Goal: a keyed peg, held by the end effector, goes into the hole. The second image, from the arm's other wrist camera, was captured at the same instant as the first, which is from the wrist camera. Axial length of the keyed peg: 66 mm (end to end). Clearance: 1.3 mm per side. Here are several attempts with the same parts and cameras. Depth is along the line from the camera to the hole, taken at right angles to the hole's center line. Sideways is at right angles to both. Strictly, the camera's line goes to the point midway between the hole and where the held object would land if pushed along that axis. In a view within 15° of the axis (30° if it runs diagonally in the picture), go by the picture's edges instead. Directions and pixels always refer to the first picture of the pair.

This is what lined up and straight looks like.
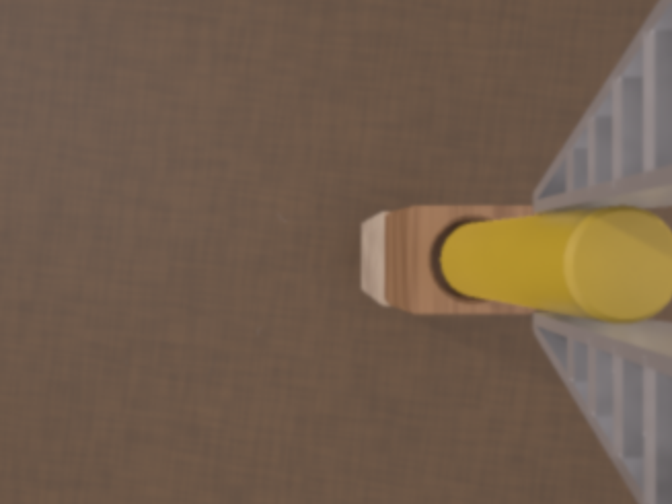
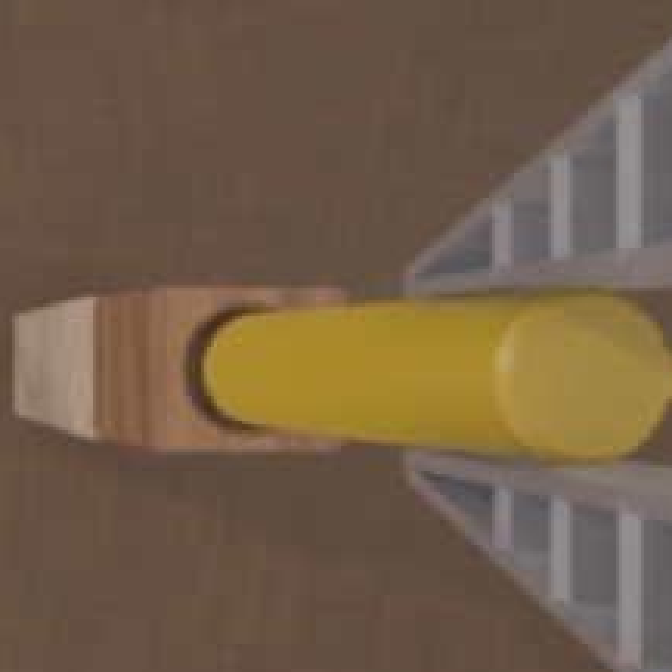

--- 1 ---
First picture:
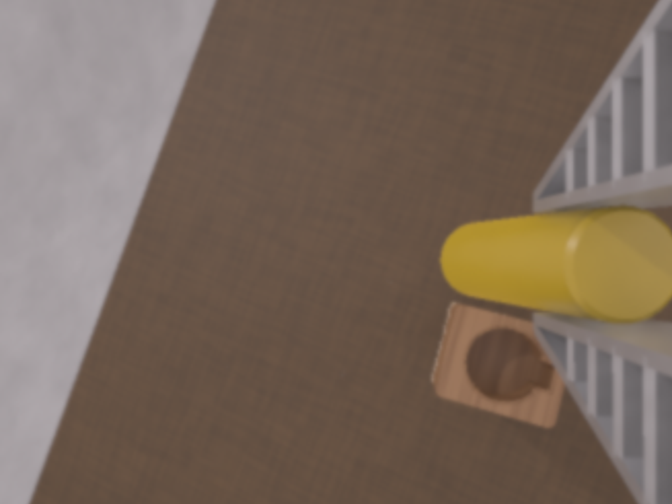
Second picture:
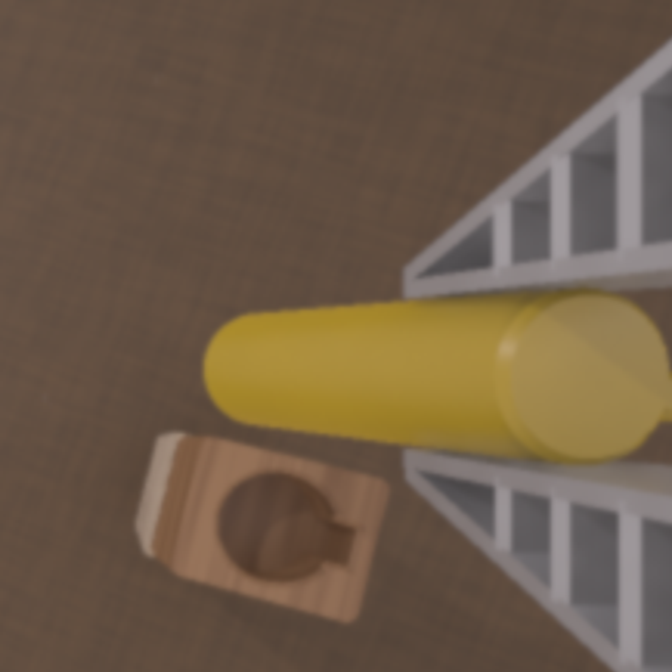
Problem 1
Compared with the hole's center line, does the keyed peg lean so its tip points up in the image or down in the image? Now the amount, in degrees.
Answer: up, 4 degrees
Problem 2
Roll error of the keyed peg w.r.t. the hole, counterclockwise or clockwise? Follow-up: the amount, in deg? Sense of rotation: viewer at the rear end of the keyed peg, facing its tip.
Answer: counterclockwise, 3 degrees
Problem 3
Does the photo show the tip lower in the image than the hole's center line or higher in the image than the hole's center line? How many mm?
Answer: higher, 29.3 mm
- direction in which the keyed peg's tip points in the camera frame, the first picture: [-0.03, 0.00, 1.00]

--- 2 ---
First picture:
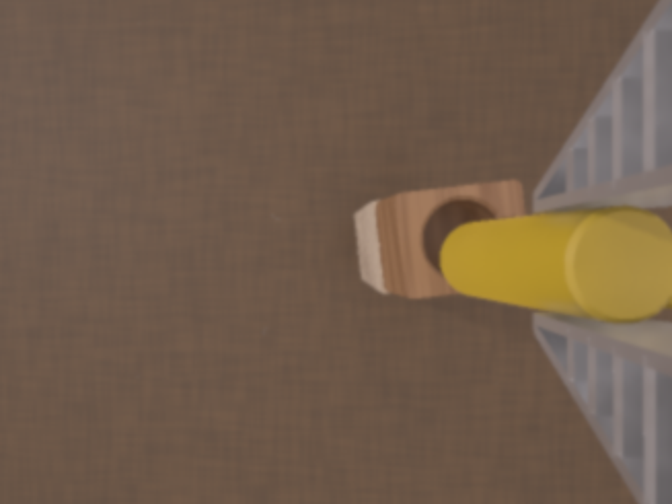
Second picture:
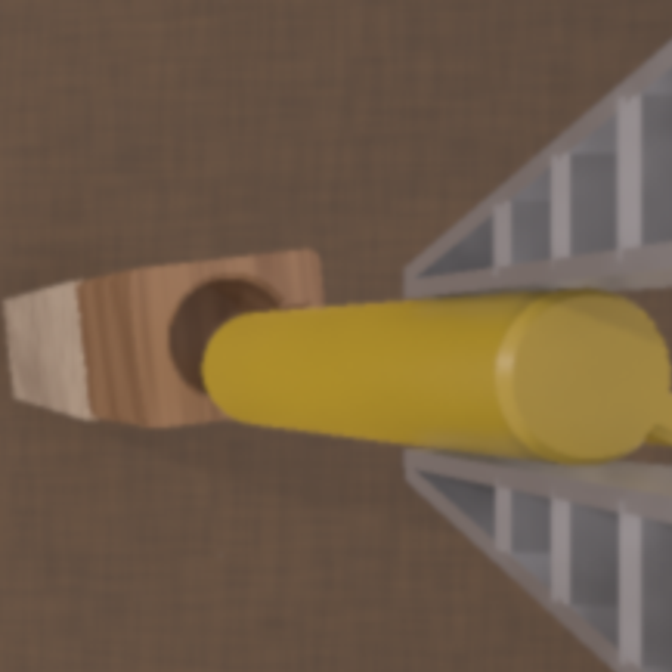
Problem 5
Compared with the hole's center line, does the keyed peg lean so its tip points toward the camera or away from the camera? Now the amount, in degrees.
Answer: 0 degrees
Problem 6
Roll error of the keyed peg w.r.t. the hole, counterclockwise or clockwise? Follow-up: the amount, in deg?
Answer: clockwise, 31 degrees
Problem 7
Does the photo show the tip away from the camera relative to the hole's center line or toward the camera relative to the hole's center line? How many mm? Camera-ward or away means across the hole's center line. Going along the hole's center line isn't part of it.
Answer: away, 1.1 mm
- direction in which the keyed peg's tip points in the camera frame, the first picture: [-0.03, 0.00, 1.00]

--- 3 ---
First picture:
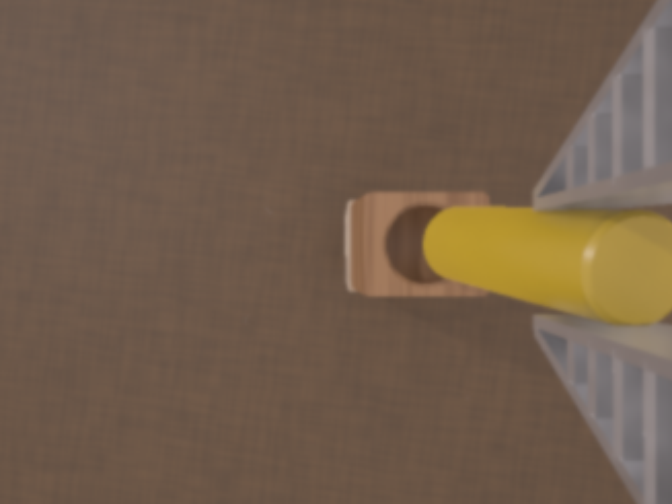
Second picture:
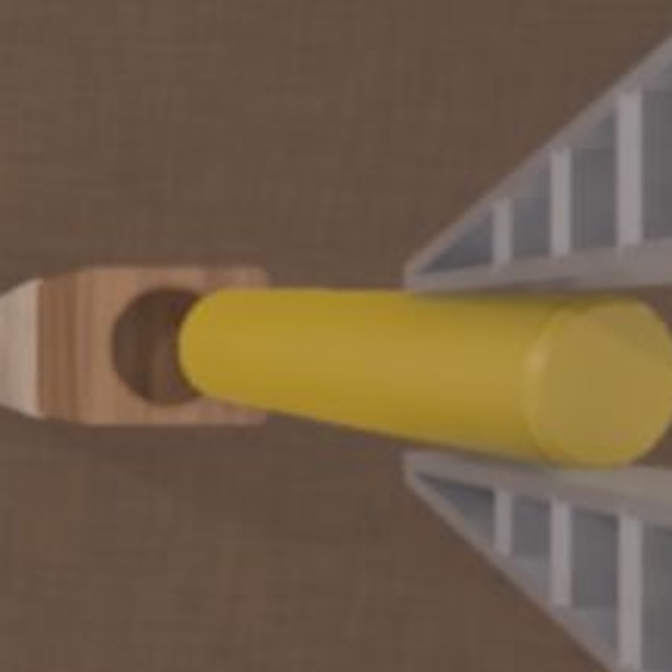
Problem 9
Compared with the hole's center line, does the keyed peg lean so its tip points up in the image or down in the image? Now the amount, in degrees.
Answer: up, 4 degrees
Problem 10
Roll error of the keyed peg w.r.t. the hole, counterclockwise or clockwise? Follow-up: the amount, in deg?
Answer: 0 degrees
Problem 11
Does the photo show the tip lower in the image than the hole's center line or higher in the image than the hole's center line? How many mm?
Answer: higher, 0.2 mm
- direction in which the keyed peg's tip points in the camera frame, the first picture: [-0.14, -0.08, 0.99]

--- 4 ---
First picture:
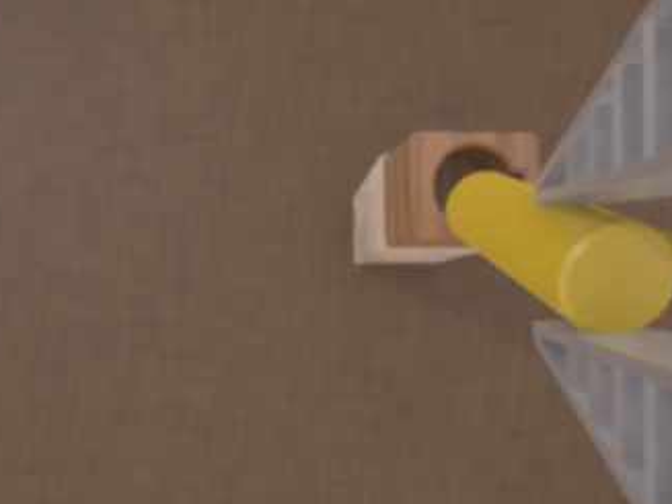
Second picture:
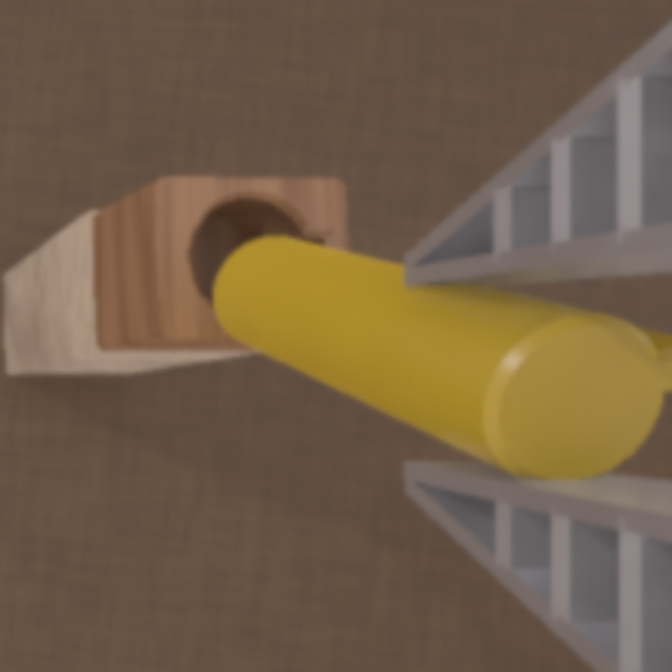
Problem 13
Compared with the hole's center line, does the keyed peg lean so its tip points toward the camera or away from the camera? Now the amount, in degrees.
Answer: away, 10 degrees
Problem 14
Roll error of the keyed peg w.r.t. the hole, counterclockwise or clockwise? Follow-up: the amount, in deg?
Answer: counterclockwise, 21 degrees
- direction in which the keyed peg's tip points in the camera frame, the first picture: [-0.01, -0.24, 0.97]

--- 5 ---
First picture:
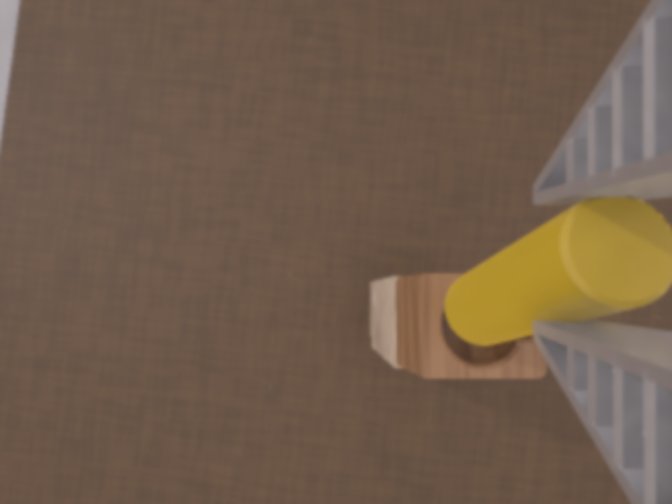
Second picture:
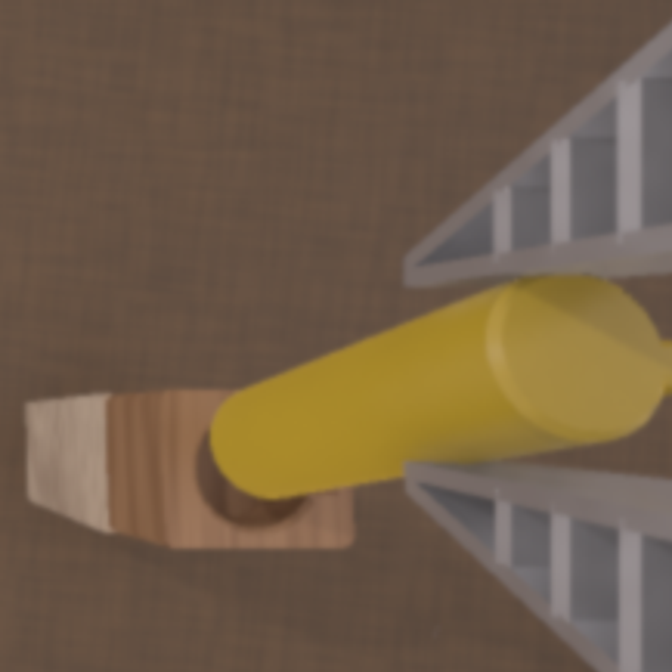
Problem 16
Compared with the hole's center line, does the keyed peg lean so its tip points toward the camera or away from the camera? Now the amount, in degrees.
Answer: away, 1 degree
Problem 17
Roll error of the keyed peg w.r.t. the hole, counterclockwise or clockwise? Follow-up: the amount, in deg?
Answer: clockwise, 7 degrees
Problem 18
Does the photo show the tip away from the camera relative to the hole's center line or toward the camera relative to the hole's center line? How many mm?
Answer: toward, 4.4 mm
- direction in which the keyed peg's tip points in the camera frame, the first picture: [-0.02, 0.23, 0.97]
